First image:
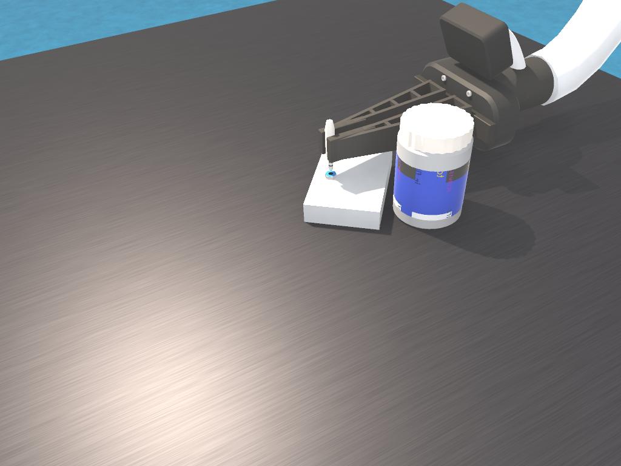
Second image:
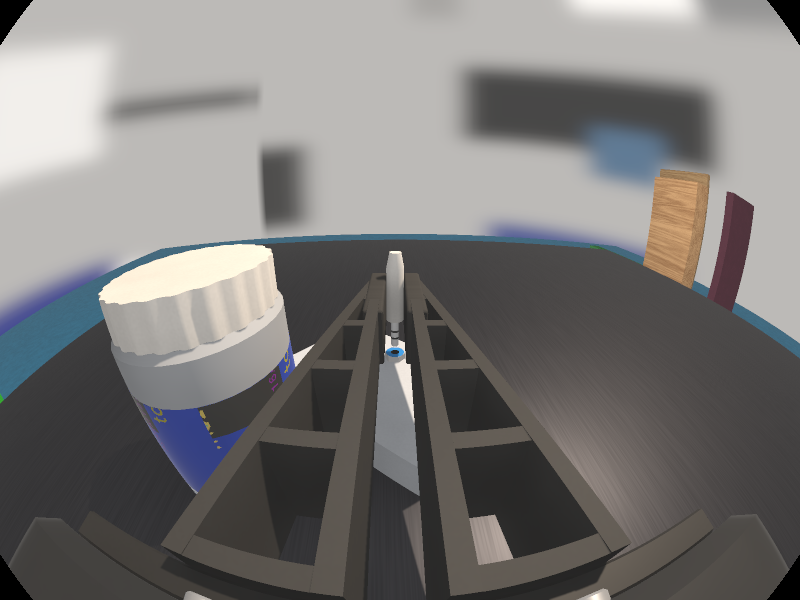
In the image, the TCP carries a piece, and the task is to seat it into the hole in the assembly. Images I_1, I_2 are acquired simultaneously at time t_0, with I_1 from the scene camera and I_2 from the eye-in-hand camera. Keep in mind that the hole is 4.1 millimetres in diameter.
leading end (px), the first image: [330, 169]
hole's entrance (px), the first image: [330, 173]
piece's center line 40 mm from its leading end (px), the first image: [329, 127]
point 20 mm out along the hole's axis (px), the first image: [330, 153]
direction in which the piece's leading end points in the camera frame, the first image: [0.05, 0.76, 0.65]
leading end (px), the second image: [394, 345]
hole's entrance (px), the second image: [394, 352]
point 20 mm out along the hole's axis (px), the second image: [394, 315]
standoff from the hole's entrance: 4.0 mm
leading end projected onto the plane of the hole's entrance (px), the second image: [394, 352]
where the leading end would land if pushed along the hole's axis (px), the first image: [331, 173]
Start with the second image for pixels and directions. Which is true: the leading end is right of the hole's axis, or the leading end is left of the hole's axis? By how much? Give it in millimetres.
0.0 mm
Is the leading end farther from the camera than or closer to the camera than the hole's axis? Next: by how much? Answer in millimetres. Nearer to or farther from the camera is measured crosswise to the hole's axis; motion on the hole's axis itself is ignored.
closer, 0.3 mm
